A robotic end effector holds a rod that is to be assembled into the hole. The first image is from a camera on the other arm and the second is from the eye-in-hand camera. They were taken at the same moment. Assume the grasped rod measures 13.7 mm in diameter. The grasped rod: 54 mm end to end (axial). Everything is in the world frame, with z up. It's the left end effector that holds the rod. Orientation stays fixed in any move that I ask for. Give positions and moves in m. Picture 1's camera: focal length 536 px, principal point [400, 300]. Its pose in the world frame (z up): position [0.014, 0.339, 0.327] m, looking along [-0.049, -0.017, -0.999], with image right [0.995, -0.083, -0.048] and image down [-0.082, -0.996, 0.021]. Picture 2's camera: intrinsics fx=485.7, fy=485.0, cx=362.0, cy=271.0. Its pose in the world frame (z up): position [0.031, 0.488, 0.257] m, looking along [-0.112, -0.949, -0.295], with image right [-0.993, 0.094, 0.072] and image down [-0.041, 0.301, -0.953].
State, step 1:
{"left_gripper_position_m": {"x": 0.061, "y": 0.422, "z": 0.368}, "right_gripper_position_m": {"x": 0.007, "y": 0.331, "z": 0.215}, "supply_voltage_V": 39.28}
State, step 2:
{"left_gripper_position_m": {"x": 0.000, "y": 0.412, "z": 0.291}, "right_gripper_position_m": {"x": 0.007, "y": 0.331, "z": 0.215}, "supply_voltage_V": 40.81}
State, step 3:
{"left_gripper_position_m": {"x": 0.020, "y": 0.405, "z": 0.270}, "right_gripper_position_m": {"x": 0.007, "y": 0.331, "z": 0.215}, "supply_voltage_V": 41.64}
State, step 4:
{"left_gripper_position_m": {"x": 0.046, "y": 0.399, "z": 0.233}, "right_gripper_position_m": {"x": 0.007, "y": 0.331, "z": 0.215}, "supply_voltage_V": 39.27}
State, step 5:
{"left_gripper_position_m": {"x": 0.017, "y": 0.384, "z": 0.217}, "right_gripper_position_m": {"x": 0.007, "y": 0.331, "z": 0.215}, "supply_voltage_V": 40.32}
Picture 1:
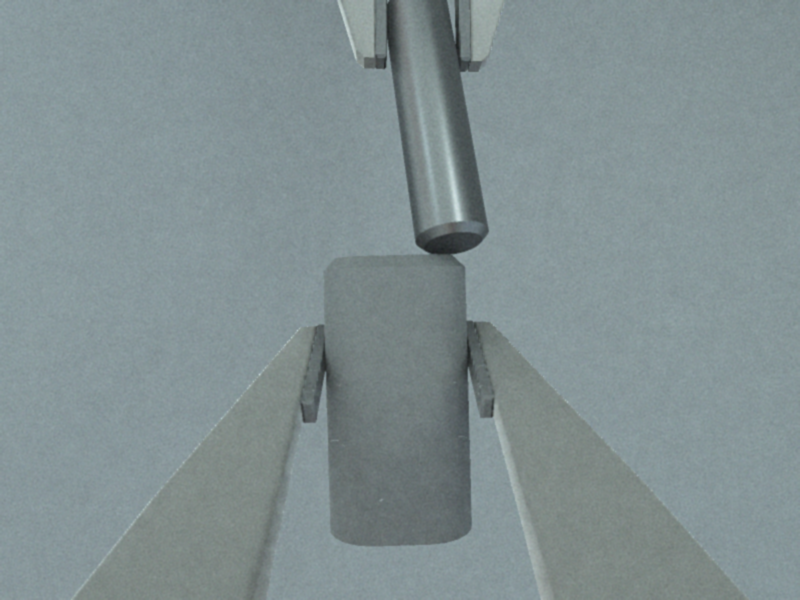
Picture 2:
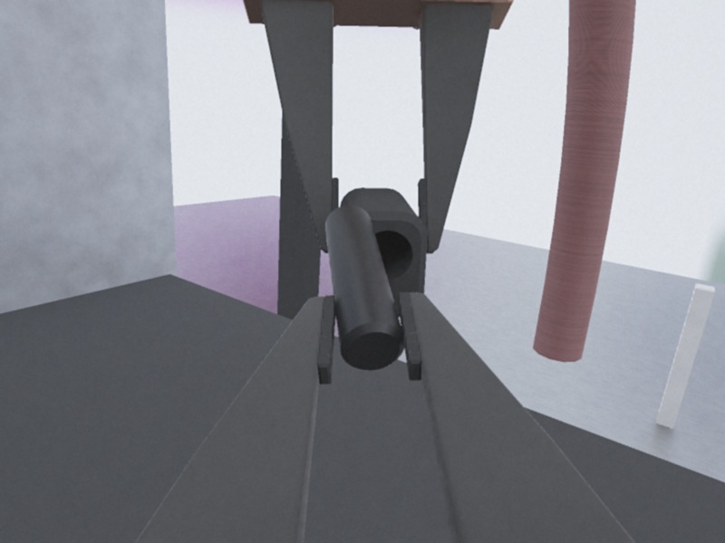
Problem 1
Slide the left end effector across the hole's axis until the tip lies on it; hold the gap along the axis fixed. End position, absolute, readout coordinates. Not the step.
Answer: {"x": 0.004, "y": 0.385, "z": 0.207}
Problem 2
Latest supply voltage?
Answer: 40.32 V
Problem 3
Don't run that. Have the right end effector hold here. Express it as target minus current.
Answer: {"x": 0.000, "y": 0.000, "z": 0.000}
